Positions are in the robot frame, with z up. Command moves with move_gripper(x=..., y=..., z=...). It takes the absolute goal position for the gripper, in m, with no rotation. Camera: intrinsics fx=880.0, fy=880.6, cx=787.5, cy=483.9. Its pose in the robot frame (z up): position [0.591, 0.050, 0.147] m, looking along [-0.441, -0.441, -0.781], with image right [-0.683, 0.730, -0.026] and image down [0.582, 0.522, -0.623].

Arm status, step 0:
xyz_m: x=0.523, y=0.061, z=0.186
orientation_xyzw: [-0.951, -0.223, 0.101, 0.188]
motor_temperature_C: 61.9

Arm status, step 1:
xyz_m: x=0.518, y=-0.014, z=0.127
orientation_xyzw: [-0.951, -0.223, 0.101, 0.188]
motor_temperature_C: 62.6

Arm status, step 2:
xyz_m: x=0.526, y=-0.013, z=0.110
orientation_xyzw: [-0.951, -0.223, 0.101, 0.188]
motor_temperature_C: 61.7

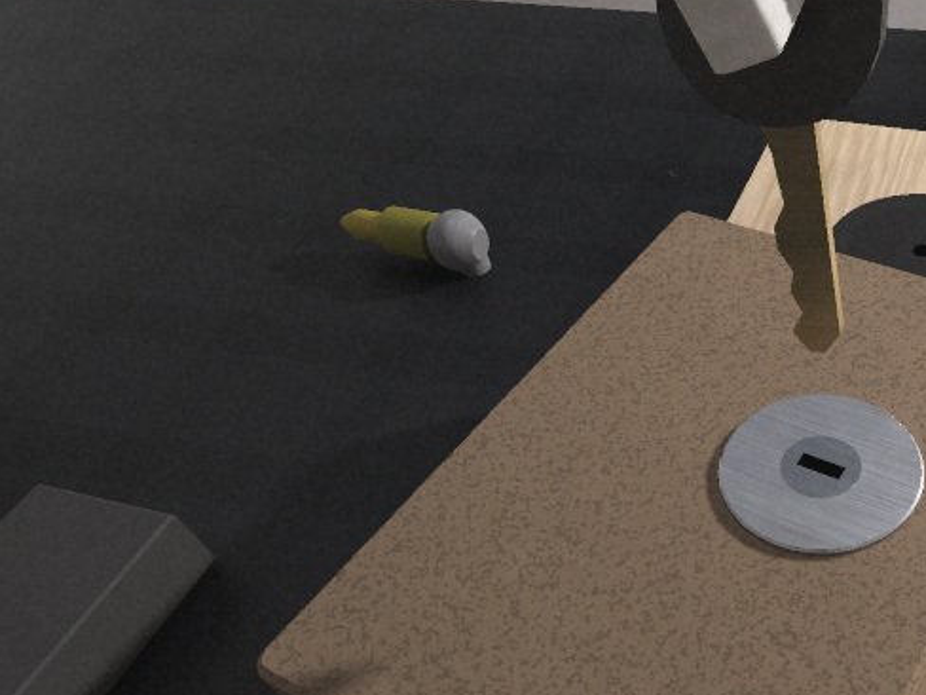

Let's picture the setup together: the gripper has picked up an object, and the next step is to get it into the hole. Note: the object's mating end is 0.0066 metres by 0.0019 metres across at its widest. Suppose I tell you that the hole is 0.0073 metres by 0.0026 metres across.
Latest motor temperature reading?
61.7 C

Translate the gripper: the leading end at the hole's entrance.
move_gripper(x=0.523, y=-0.015, z=0.082)

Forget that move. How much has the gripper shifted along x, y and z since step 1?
x=0.008, y=0.001, z=-0.017
